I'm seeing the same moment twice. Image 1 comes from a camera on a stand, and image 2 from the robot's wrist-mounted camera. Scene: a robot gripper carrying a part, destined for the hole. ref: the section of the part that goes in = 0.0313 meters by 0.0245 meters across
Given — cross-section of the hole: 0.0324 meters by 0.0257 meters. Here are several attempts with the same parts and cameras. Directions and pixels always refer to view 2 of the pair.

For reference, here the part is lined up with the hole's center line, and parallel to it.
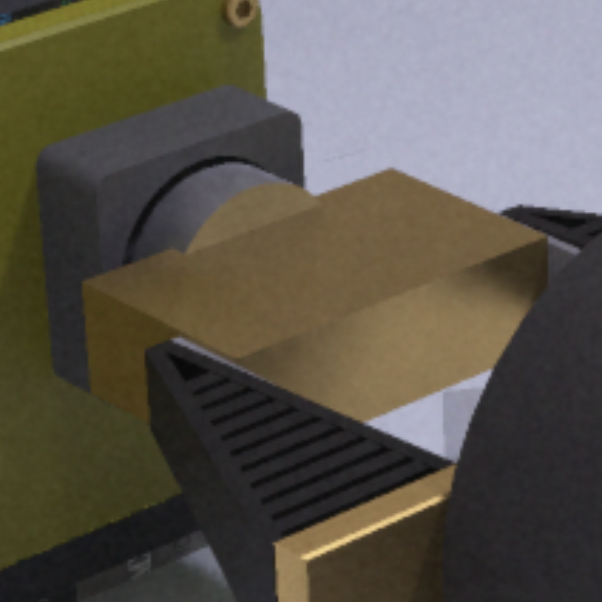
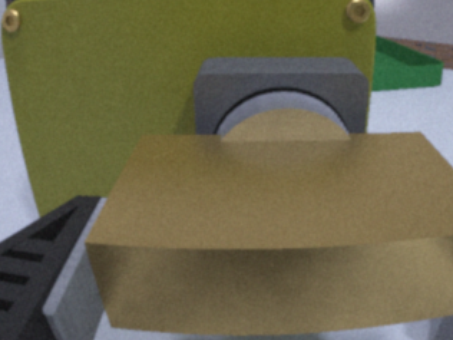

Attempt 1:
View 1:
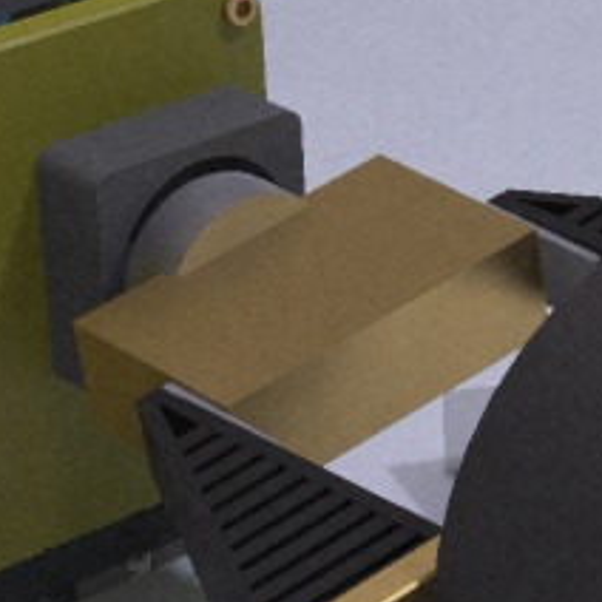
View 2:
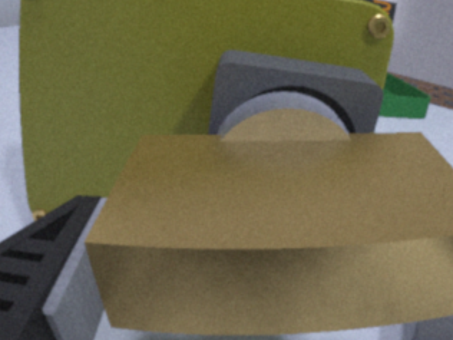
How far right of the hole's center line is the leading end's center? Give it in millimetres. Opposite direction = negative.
-2.0

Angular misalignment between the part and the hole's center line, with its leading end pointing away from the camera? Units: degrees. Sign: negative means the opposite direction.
-1

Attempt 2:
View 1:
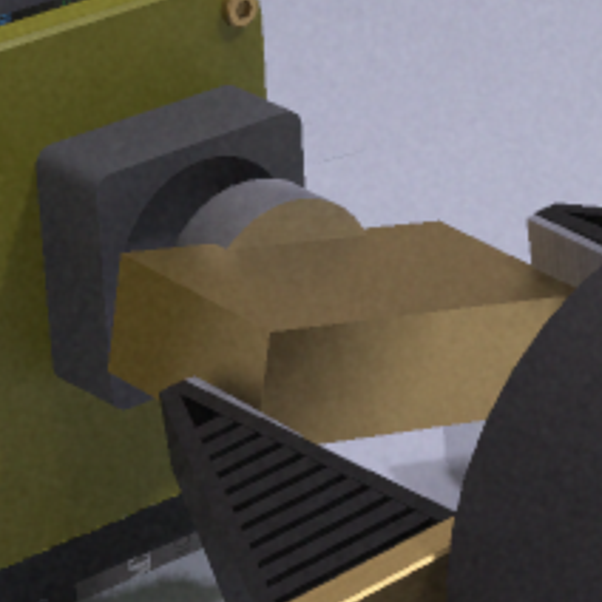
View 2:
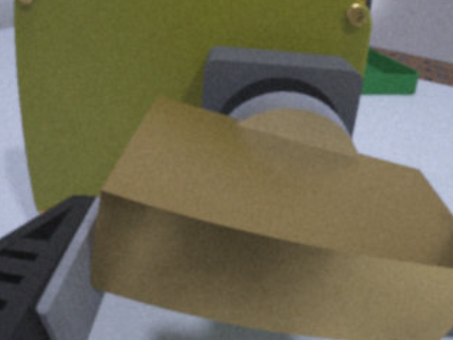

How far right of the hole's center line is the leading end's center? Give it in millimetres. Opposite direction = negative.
-0.1

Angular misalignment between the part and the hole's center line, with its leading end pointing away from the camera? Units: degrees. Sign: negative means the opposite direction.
1

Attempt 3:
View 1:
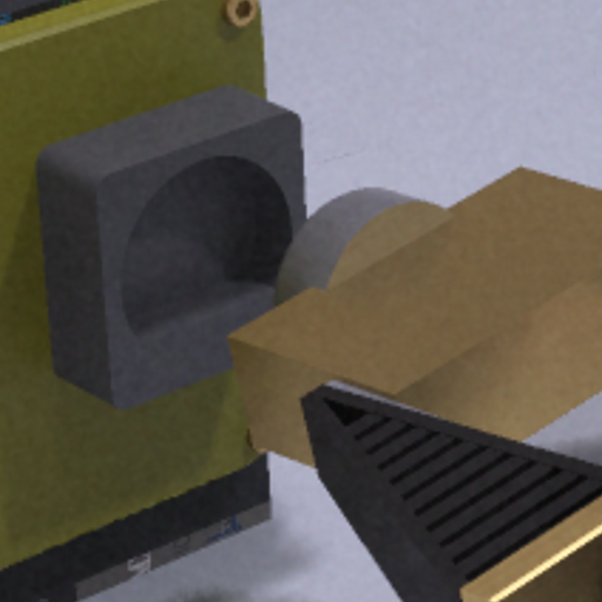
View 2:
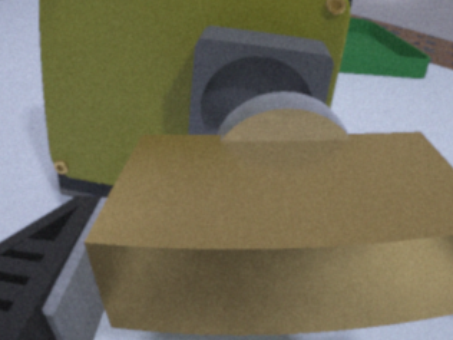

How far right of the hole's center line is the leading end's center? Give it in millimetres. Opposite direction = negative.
6.0

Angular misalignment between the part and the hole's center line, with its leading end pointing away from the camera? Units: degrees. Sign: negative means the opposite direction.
5
